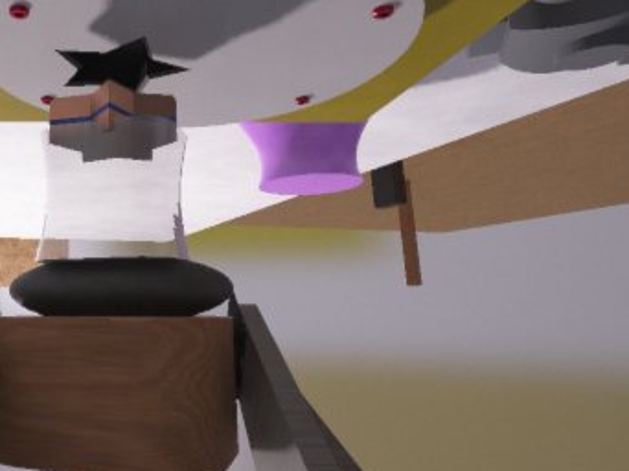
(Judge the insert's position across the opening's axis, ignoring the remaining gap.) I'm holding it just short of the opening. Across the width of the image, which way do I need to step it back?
To the right.
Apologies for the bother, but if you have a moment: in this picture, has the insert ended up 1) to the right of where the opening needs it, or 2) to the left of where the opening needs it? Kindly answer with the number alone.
2
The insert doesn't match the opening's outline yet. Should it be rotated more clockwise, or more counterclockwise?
It should be rotated more clockwise.
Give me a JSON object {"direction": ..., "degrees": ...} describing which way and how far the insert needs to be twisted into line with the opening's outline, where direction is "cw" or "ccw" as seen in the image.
{"direction": "cw", "degrees": 22}
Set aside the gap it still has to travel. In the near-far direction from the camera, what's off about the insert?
It's too near the camera.
